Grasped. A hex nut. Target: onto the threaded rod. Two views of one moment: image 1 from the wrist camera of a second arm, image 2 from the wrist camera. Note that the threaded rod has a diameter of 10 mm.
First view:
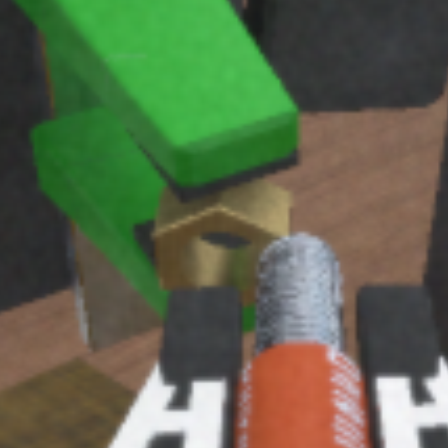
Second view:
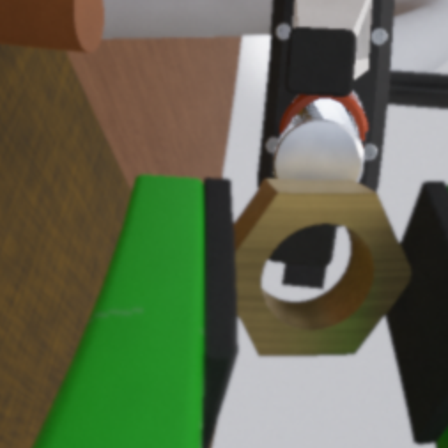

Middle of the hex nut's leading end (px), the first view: (221, 263)
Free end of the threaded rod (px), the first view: (298, 268)
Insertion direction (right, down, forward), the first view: [0.05, 0.47, -0.88]
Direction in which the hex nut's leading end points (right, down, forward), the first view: [0.00, 0.68, -0.73]
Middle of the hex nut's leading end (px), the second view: (301, 254)
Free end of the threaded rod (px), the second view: (318, 163)
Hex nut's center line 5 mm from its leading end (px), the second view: (311, 267)
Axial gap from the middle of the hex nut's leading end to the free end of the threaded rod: 2.4 mm
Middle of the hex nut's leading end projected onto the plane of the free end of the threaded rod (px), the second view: (302, 247)
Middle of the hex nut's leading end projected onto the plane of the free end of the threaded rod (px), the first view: (221, 273)
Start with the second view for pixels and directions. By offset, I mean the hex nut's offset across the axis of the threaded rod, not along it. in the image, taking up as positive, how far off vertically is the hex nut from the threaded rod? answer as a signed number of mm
-9.2 mm
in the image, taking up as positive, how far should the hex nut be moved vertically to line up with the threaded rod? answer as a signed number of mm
+9.2 mm
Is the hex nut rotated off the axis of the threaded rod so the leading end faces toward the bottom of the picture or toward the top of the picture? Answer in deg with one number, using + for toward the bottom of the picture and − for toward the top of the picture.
+2
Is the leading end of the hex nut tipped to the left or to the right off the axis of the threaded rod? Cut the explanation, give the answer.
Left
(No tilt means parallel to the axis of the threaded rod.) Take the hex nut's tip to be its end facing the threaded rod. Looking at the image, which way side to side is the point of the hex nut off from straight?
Left
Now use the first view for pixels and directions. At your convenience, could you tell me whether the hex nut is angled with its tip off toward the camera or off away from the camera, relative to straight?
Away
